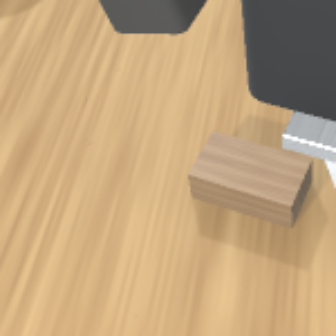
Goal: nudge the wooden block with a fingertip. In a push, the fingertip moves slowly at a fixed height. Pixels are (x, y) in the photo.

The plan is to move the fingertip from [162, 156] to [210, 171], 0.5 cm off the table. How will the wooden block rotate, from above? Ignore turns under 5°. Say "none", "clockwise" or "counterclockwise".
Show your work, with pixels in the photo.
In the photo, it goes mostly right.
The center of mass is at [251, 178]. Projected to the push's height, it's at [251, 183].
The push's line passes through the center of mass.
Pushing right, through the center of mass, slides it with almost no turn.
Answer: none
